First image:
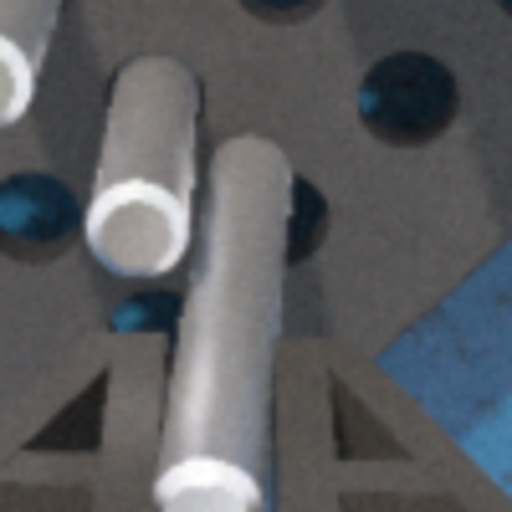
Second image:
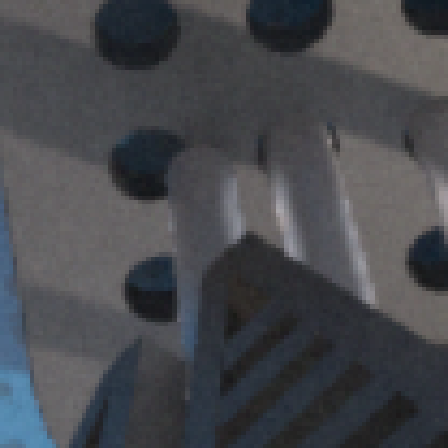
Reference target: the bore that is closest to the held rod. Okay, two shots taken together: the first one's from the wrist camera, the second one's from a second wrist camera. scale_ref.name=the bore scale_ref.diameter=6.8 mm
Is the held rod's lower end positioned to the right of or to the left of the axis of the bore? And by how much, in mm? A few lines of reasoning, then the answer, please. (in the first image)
Tip at [250, 171], bore at [280, 219]
Gap along the axis ≈ 0.3 mm
Pushed straight in, it lands at [250, 169]
Its miss has a component of 28.1 px to the left
Scale that way ≈ 14.75 px/mm
Offset = 28.1 / 14.75 = 1.9 mm
So: 1.9 mm left
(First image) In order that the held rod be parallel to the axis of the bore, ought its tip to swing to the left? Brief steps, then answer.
Tip at [250, 171]
30 mm back along its center line: [224, 369]
If it were straight, that would be at [252, 335]
The difference has a component of 29.1 px to the left
At about 18.27 px/mm, that's 29.1 / 18.27 = 1.6 mm
Its tail end leans asin(1.6 / 30) = 3° that way, so its tip points to the right
So: yes
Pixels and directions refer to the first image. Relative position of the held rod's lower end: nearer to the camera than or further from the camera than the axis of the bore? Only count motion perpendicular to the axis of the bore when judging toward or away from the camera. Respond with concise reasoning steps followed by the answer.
The first image: tip at [250, 171], bore at [280, 219]
The second image: tip at [200, 173], bore at [150, 165]
Let g be the gap along the axis, d the offset away from the first image's camera, and s the offset to the right in the first image
s ≈ -1.9 mm
In the first image it looks -3.4 mm out along the axis: 0.32 g + 0.95 d + 0.02 s = -3.4
In the second image it looks 1.1 mm out along the axis: 0.5 g - 0.59 d + 0.64 s = 1.1
Solving: g = 0.3 mm, d = -3.6 mm
So: nearer
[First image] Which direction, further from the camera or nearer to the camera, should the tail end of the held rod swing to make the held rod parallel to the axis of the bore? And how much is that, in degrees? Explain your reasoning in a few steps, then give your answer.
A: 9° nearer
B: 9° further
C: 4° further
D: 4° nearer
Tip at [250, 171]
30 mm back along its center line: [224, 369]
If it were straight, that would be at [252, 335]
The difference has a component of 34.2 px further from the camera
At about 16.94 px/mm, that's 34.2 / 16.94 = 2.0 mm
Its tail end leans asin(2.0 / 30) = 4° that way, so its tip points nearer to the camera
So: D
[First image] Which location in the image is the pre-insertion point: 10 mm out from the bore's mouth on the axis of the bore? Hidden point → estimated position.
[282, 269]
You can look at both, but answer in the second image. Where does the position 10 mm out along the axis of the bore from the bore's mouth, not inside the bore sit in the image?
[157, 230]
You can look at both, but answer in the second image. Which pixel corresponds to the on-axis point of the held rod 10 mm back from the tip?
[207, 229]
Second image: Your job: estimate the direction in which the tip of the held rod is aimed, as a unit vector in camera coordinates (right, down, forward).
[-0.03, -0.44, 0.90]
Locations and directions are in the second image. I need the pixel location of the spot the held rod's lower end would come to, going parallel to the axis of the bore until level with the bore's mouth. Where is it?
[200, 171]
